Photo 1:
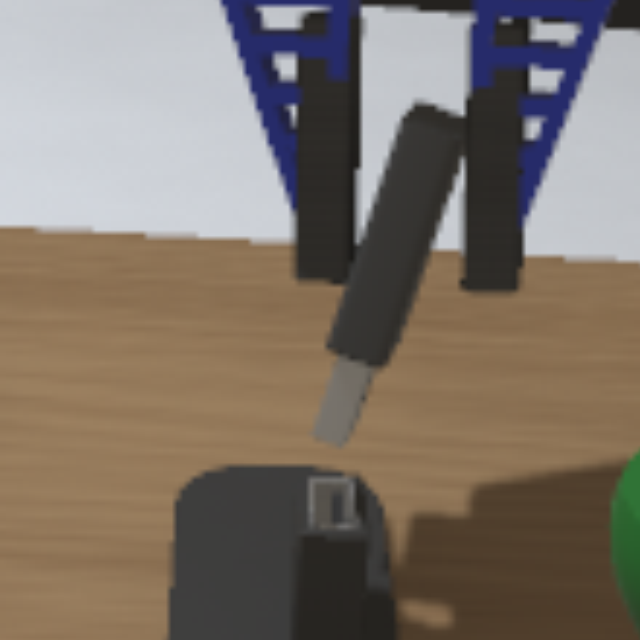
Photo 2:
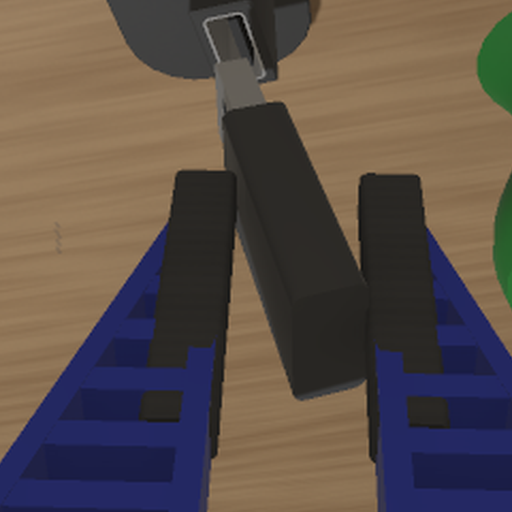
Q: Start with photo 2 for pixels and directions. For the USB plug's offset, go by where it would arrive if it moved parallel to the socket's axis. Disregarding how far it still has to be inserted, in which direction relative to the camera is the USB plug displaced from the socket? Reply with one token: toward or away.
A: toward
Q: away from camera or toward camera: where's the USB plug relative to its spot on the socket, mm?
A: toward camera, 1 mm
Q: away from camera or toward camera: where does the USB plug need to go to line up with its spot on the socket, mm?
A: away from camera, 1 mm
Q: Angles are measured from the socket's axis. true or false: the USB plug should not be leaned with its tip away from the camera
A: true
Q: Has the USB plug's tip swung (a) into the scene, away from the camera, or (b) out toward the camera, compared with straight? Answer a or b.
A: a
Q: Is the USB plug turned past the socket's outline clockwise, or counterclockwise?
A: clockwise
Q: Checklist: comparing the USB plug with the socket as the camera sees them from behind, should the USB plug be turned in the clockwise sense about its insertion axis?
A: No
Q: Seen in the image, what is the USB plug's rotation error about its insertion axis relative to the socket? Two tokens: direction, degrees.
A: clockwise 14.0
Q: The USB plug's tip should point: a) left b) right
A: b
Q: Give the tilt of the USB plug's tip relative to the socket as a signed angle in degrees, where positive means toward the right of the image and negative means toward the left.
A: -12.8°
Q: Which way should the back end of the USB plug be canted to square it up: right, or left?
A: It should be canted left.
